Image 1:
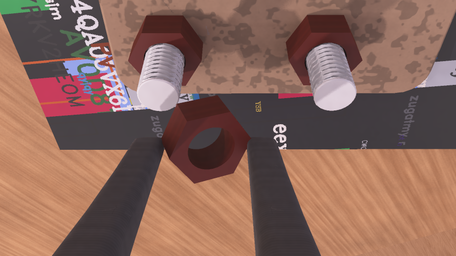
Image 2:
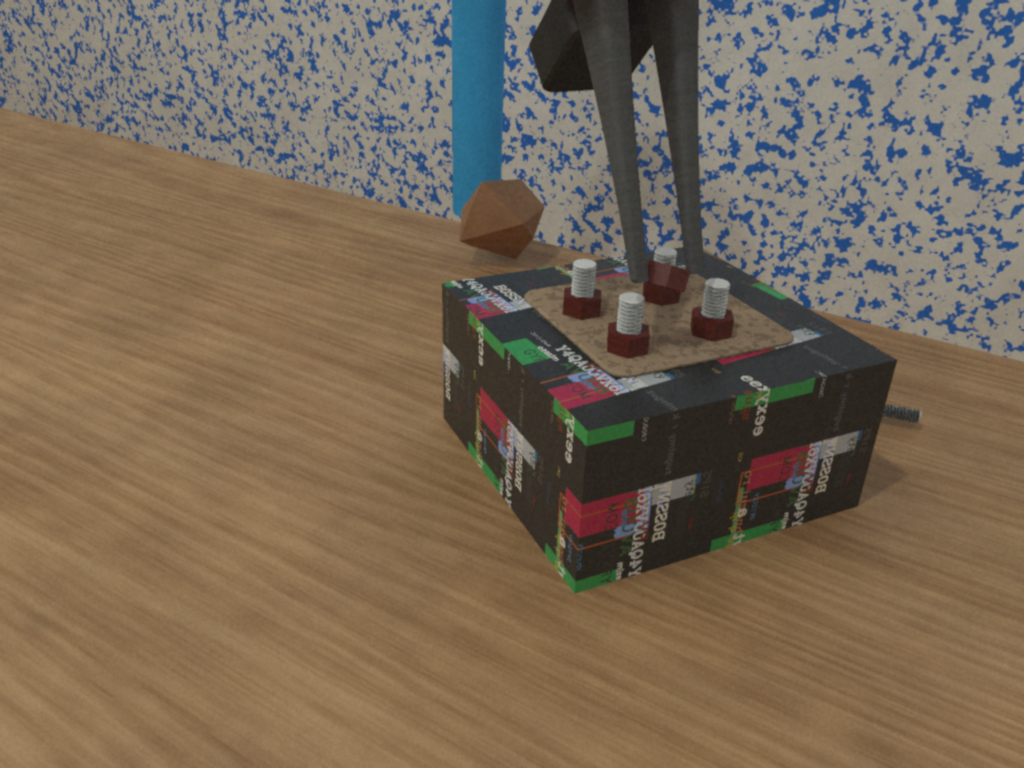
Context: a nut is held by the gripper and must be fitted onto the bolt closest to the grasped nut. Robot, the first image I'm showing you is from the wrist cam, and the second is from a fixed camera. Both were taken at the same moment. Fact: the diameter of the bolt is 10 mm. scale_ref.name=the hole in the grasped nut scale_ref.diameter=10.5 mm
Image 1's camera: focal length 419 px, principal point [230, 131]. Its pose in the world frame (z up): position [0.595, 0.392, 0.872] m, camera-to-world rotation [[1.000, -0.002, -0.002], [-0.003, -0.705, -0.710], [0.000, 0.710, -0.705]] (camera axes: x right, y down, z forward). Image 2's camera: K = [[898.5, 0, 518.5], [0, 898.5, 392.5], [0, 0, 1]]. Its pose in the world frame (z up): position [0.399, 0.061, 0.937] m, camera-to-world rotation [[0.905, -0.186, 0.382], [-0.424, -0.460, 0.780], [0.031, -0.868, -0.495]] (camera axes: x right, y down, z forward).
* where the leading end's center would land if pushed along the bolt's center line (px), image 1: [201, 114]
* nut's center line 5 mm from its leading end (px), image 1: [206, 140]
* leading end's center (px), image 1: [200, 129]
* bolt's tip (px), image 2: [632, 297]

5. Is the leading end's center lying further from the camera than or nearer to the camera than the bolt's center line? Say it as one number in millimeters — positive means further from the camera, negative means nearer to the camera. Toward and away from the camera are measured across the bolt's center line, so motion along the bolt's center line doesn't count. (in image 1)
3.9

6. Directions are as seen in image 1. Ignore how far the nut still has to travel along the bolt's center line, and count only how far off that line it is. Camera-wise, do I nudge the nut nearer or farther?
nearer
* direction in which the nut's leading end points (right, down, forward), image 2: [-0.25, 0.96, 0.14]
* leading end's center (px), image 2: [662, 287]

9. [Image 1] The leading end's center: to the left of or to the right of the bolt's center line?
right

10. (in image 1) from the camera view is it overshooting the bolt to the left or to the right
to the right
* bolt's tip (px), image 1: [158, 96]
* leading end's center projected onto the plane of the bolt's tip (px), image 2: [661, 299]

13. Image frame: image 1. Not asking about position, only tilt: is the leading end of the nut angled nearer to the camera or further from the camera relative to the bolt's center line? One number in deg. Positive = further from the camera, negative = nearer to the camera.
17.3

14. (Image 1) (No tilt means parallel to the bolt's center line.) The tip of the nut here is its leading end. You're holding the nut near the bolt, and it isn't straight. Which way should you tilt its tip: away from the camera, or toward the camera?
toward
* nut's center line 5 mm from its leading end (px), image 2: [666, 274]
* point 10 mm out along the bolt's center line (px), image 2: [634, 272]
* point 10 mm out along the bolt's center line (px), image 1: [152, 127]
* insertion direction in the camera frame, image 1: [0.00, -0.71, 0.70]

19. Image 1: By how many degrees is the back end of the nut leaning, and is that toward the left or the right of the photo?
17.7°, toward the right.

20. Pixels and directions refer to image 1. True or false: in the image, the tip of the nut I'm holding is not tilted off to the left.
False

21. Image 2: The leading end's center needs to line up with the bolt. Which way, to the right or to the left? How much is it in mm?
11.1 mm left
